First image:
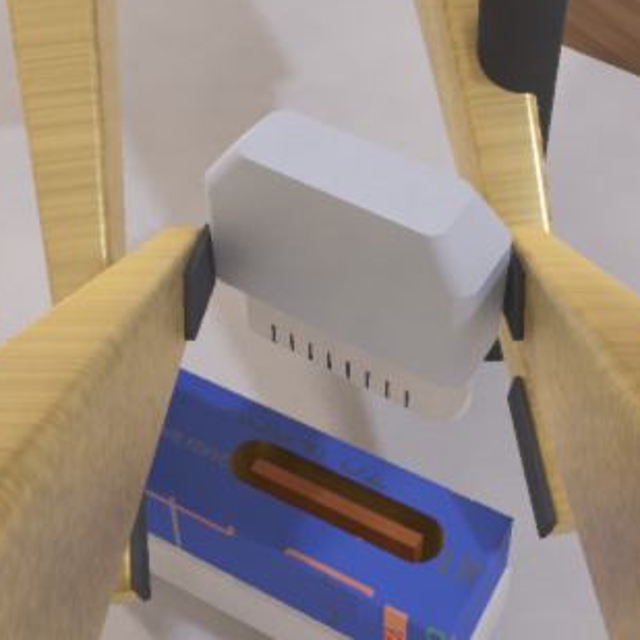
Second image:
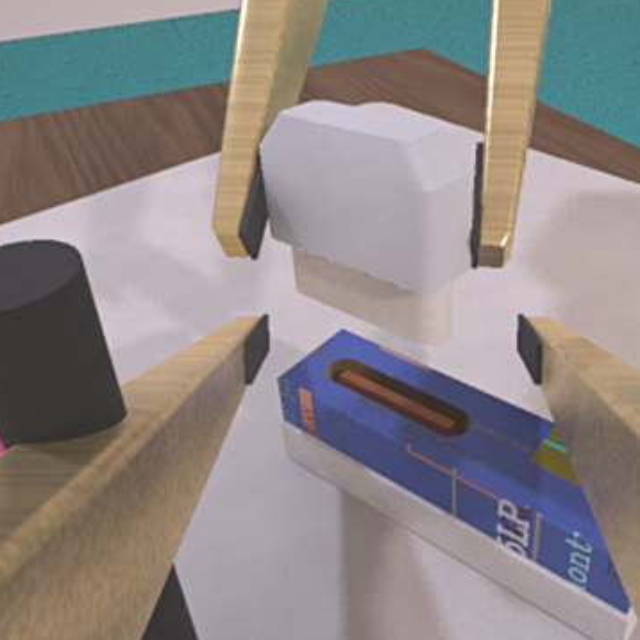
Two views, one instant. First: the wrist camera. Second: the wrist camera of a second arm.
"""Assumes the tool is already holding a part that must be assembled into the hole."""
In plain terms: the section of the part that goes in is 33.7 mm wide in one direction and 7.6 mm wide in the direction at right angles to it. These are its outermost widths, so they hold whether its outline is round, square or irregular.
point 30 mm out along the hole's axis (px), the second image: (388, 267)
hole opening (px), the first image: (334, 498)
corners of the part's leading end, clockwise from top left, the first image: (267, 287), (478, 389), (451, 432), (235, 324)
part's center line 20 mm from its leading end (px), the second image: (363, 203)
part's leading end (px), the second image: (369, 308)
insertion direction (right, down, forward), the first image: [0.00, 0.79, 0.62]
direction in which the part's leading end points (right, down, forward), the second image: [0.03, 0.88, 0.47]
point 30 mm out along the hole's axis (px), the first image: (330, 355)

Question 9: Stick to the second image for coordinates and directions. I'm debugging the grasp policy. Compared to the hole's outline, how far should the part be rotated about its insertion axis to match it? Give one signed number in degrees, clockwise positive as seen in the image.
-2°

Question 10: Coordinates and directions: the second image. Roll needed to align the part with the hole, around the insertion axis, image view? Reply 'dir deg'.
ccw 2
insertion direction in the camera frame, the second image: [0.04, 0.85, 0.52]
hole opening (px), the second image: (395, 394)
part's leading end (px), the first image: (353, 356)

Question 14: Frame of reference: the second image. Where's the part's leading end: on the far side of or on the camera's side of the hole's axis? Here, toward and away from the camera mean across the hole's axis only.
camera's side

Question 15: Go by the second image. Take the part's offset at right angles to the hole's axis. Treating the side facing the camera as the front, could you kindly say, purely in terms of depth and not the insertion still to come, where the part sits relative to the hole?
In front of it
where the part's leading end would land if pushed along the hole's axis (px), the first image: (354, 468)

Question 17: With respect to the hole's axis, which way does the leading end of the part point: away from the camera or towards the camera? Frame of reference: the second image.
towards

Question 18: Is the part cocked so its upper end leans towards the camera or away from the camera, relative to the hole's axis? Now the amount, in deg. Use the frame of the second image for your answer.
4 degrees away

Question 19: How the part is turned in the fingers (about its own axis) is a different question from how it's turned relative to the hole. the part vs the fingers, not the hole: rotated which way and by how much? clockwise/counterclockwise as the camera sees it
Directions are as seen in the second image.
clockwise, 31°

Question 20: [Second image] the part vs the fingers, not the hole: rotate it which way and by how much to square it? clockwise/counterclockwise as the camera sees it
counterclockwise, 31°
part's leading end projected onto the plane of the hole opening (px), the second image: (376, 411)
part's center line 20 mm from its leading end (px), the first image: (353, 253)
